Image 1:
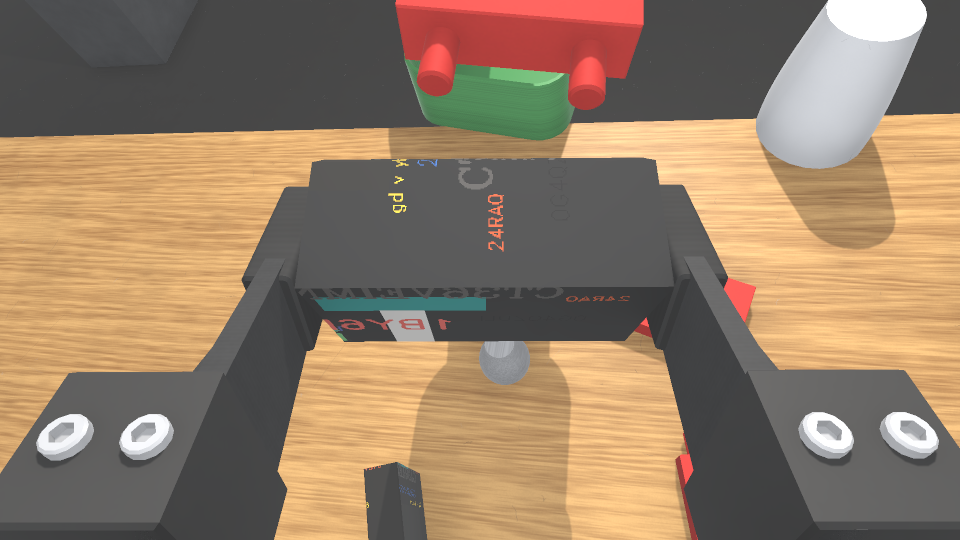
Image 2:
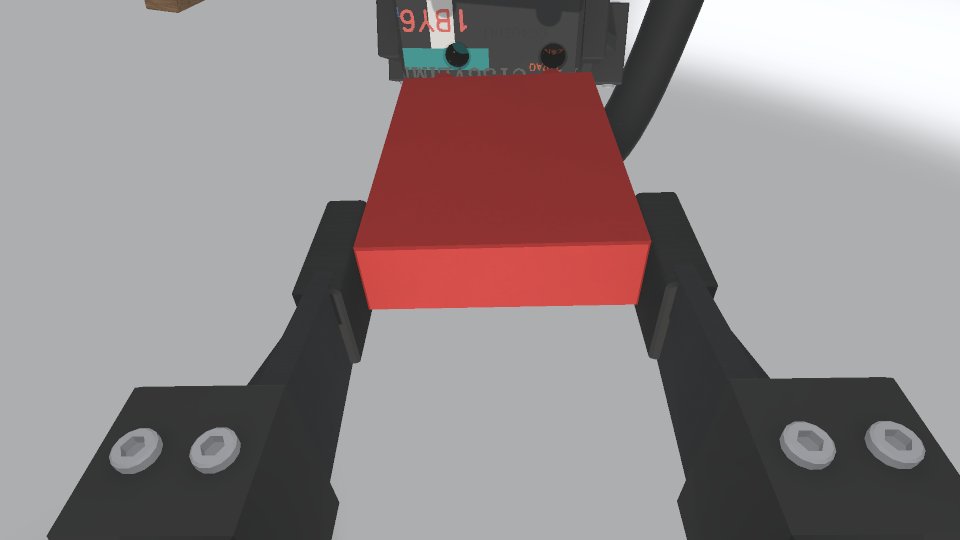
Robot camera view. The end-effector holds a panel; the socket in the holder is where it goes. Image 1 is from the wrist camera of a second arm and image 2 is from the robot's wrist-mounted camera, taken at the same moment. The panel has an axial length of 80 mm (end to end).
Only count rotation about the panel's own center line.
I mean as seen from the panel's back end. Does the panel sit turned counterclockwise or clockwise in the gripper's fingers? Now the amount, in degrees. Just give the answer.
0°
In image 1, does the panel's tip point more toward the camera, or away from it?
toward
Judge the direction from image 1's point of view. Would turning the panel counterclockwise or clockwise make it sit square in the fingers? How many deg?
0°
